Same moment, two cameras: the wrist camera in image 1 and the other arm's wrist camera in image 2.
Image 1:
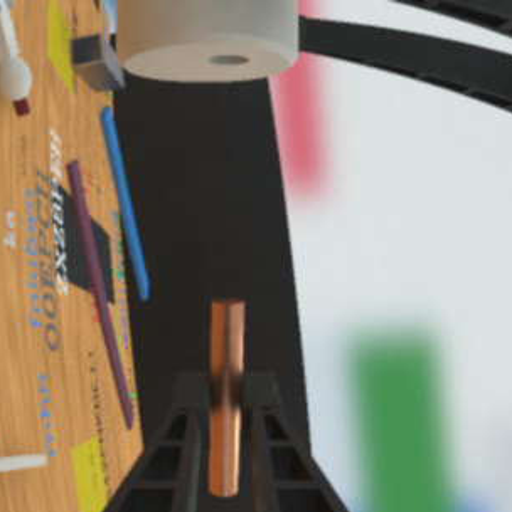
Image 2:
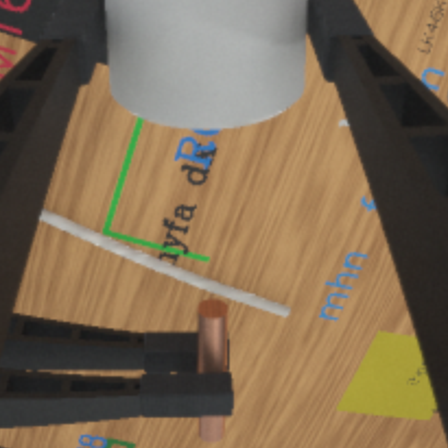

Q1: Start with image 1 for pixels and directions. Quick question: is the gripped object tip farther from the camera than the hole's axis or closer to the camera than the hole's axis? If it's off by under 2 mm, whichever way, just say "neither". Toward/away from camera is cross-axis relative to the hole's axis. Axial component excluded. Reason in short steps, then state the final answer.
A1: Image 1: tip at (228, 301), hole at (228, 60)
Image 2: tip at (212, 308), hole at (184, 100)
Let g be the gap along the axis, d the offset away from image 1's camera, and s the offset to the right in image 1
s ≈ 0.0 mm
In image 1 it looks 57.1 mm out along the axis: 0.97 g + 0.25 d = 57.1
In image 2 it looks 5.5 mm across the axis (right is positive): 1.0 d - 0.01 s = 5.5
Solving: g = 57.4 mm, d = 5.5 mm
Answer: Farther
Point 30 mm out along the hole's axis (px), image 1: (228, 187)
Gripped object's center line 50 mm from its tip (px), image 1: (223, 481)
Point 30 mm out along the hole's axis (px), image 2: (187, 219)
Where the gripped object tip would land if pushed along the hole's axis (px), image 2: (210, 100)
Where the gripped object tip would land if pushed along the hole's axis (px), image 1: (228, 65)
